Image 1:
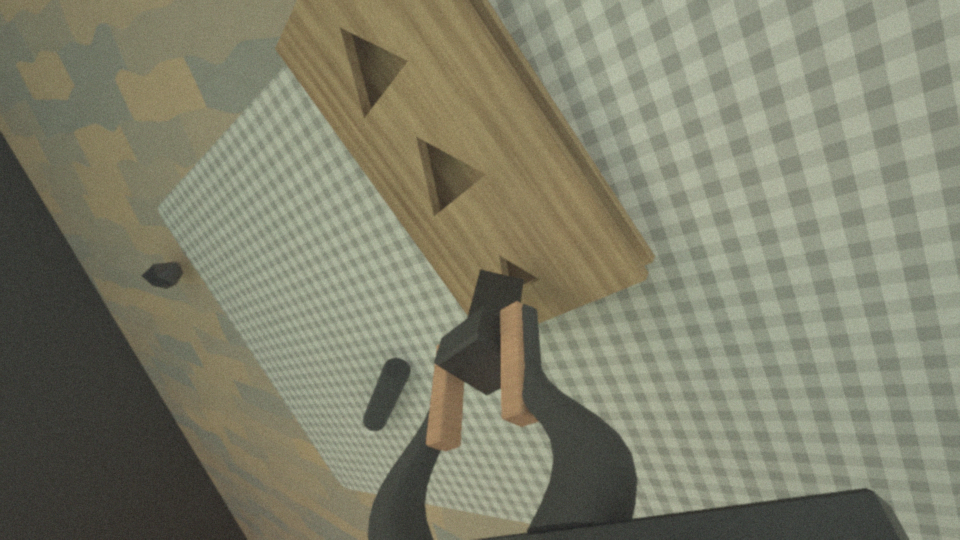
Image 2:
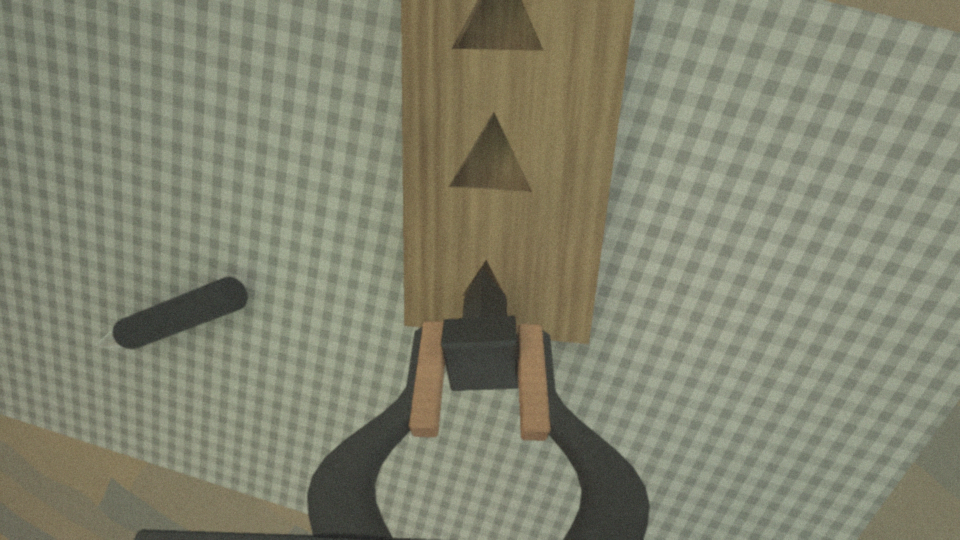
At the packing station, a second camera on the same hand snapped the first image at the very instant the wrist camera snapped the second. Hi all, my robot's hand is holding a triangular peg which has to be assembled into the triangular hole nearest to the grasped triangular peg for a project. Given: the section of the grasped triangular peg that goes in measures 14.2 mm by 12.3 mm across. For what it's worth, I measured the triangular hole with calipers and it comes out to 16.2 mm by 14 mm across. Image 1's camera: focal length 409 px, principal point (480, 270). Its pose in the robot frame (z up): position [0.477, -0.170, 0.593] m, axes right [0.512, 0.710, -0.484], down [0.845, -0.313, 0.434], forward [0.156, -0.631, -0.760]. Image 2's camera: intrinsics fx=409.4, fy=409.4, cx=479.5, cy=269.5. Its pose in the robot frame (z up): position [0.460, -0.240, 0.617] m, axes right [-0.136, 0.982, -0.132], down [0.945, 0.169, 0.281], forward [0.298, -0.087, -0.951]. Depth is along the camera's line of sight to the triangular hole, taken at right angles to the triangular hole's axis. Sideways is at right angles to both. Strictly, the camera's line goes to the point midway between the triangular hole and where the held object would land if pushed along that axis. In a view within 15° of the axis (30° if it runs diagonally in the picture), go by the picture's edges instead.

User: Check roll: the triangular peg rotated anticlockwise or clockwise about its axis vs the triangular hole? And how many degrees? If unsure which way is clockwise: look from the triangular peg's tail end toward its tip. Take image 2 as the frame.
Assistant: Anticlockwise, 6°
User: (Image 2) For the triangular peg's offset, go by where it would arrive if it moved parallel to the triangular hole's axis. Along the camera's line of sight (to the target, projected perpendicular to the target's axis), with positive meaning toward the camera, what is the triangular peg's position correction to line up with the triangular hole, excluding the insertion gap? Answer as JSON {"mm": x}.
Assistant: {"mm": -3}
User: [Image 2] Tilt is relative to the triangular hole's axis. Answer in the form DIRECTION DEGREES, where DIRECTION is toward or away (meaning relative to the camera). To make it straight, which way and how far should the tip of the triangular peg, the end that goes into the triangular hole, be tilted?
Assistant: away 18
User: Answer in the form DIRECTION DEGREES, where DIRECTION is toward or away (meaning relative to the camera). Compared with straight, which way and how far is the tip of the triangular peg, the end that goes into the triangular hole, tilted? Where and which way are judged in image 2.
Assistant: toward 18
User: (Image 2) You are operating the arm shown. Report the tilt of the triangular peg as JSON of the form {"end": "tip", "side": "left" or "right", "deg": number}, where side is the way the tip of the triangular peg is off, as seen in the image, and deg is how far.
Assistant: {"end": "tip", "side": "left", "deg": 12}
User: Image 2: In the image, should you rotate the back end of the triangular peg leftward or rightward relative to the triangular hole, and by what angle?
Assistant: Leftward, 12°
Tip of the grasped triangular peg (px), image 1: (499, 283)
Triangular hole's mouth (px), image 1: (514, 277)
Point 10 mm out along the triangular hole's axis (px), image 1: (501, 291)
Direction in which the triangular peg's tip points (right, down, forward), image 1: [0.17, -0.65, 0.74]
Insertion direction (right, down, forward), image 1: [0.48, -0.43, 0.76]
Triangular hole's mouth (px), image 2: (484, 285)
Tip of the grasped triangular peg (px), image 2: (484, 287)
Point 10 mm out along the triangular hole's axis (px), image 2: (481, 294)
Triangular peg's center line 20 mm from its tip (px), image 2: (482, 332)
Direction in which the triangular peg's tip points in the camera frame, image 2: [0.02, -0.61, 0.79]
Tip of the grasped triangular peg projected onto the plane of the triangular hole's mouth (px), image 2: (487, 278)
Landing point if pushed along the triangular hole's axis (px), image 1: (512, 270)
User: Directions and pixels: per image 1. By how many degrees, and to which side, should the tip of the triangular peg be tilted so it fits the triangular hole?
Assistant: 22° to the right
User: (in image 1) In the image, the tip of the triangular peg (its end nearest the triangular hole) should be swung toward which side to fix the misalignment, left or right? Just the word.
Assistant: right
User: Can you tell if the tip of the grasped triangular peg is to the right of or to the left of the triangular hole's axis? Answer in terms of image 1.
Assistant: Left
